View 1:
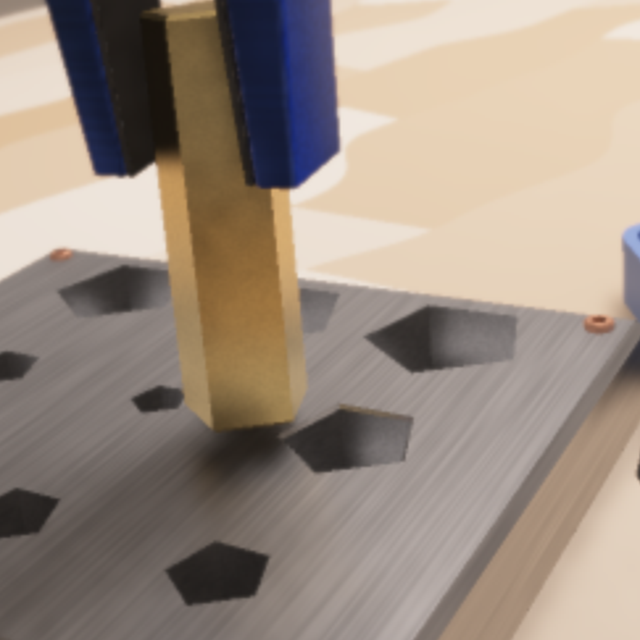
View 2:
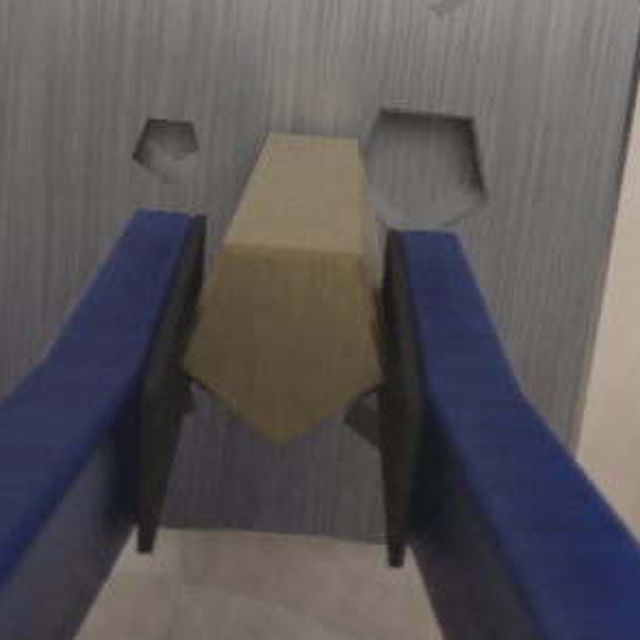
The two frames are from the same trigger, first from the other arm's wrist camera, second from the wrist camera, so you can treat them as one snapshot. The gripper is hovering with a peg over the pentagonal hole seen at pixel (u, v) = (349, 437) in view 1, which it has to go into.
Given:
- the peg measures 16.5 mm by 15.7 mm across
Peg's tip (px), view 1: (248, 407)
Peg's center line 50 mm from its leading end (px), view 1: (208, 27)
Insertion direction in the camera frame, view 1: [0.12, 0.93, 0.34]
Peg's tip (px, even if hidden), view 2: (309, 194)
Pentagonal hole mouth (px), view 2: (420, 174)
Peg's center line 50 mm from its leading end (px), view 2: (286, 330)
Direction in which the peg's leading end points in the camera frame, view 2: [-0.03, -0.18, 0.98]
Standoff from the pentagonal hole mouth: 3.3 mm
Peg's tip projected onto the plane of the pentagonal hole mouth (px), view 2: (309, 186)
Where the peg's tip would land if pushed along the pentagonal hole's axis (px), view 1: (251, 429)

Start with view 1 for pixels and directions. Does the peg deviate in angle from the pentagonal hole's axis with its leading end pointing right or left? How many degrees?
Left, 1°

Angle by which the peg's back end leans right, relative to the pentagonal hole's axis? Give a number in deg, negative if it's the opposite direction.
1

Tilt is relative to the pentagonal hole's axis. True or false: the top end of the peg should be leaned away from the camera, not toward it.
False

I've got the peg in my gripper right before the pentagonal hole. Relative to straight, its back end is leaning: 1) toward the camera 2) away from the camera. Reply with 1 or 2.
2

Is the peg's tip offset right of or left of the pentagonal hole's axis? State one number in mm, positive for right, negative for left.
-12.6

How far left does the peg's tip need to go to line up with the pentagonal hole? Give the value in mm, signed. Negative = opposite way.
-12.6

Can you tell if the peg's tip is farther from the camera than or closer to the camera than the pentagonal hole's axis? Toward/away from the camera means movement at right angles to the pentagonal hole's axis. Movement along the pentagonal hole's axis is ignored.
Farther

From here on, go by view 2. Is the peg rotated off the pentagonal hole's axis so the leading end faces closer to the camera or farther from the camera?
Farther
